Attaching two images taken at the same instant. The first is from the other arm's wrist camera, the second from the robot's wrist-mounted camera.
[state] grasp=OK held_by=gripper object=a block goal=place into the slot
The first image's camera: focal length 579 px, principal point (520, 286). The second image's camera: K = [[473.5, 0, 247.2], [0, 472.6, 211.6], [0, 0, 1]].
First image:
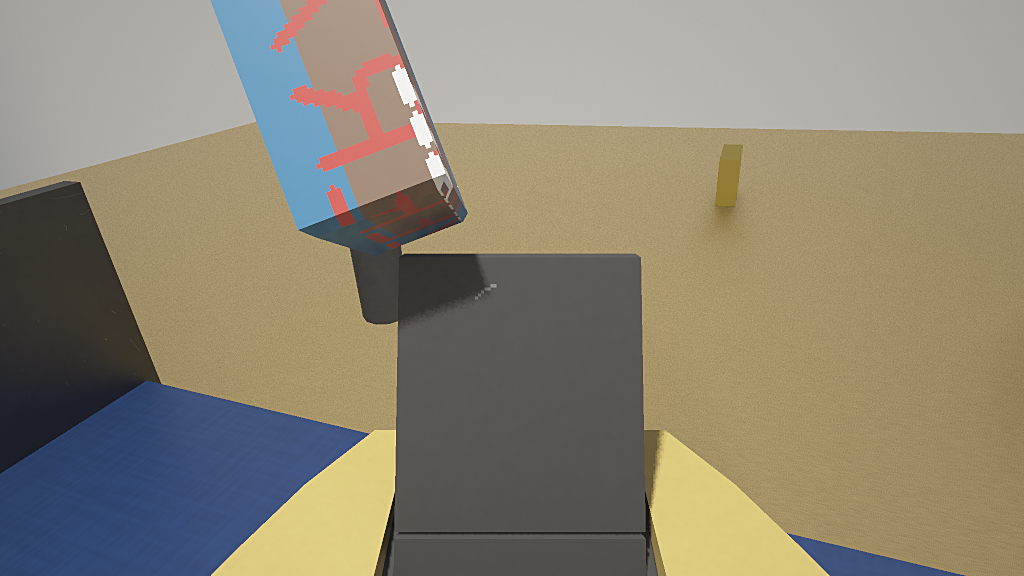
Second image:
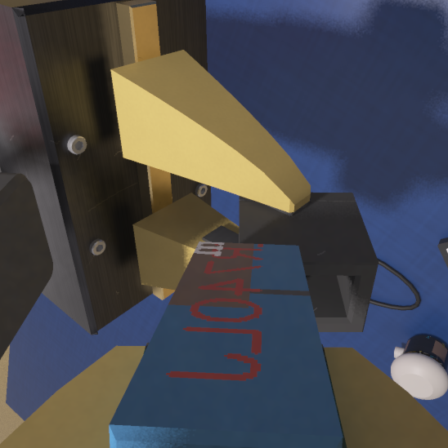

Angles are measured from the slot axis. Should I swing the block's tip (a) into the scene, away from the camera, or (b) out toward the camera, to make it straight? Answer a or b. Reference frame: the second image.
b

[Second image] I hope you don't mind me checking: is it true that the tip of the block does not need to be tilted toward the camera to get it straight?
No

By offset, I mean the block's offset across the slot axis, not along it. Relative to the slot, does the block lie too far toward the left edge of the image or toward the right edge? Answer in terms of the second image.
It lies too far toward the left edge.

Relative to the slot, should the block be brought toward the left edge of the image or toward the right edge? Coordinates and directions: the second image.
It should be brought toward the right edge.

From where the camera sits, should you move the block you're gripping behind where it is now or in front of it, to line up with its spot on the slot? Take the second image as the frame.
Behind
